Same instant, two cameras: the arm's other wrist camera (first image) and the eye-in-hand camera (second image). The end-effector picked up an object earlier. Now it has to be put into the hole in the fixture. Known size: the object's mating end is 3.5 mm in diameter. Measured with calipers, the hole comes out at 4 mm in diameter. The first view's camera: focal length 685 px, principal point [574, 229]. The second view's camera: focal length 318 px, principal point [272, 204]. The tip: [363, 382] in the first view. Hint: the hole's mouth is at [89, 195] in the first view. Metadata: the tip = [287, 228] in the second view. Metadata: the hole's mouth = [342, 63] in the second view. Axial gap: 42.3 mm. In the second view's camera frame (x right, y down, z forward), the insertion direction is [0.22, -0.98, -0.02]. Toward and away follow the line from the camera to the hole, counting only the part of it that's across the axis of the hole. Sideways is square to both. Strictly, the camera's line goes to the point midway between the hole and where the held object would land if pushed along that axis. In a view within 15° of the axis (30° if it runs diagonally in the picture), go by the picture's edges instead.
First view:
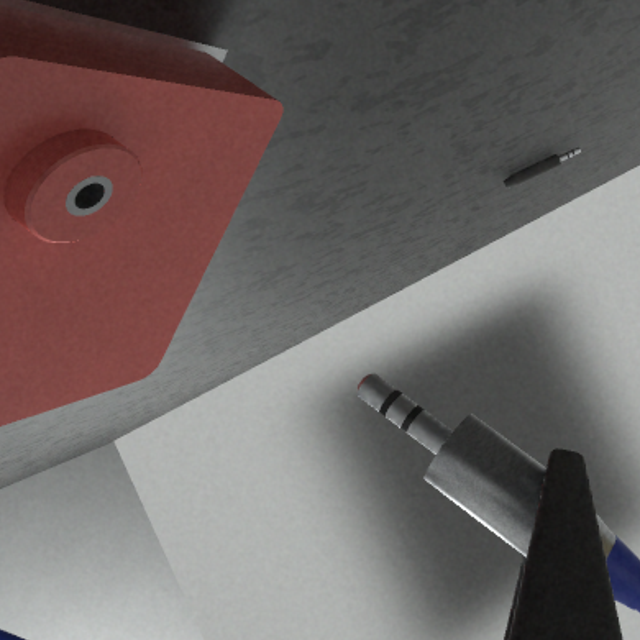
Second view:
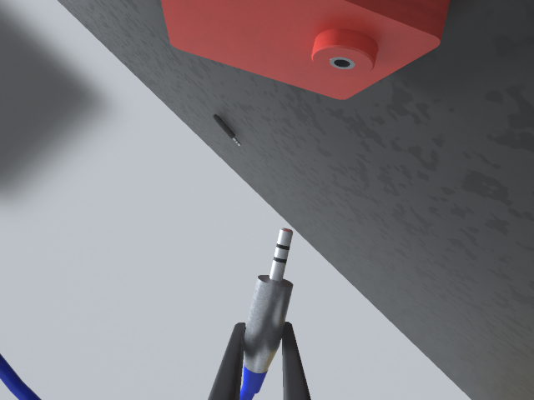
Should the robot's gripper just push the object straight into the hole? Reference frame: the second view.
No. Move the object 4.3 mm right and 6.0 mm toward the camera. Then push it straight in.
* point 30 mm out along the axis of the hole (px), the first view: [262, 326]
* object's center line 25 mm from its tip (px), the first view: [519, 498]
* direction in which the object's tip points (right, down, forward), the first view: [-0.82, -0.54, 0.17]
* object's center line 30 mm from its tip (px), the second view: [262, 339]
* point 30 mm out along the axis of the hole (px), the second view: [314, 185]
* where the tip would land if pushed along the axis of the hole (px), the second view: [322, 70]
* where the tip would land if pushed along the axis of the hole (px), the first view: [130, 207]
